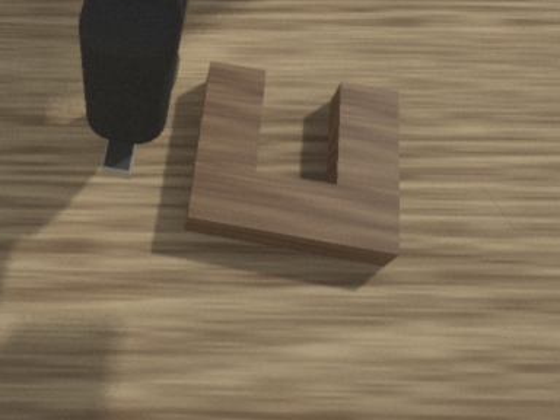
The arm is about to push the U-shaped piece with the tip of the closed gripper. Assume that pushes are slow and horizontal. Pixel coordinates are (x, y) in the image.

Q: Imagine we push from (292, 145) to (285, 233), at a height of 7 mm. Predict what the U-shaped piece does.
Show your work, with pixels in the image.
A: In the image, it goes mostly down.
The center of mass is at (292, 168).
The push's line passes through the center of mass.
Pushing down, through the center of mass, slides it with almost no turn.
Answer: It slides along with almost no turn.
